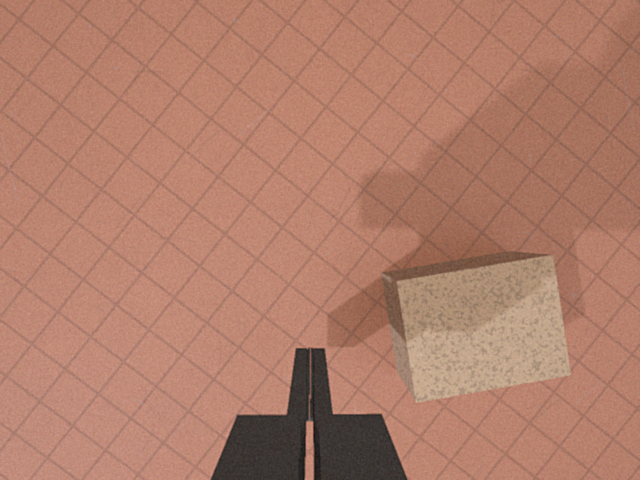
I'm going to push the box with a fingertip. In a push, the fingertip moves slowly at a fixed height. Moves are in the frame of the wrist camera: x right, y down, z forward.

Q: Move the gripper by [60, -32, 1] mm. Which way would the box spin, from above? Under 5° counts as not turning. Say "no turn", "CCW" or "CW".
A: CW

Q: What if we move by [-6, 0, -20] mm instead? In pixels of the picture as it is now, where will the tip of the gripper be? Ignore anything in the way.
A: [291, 387]
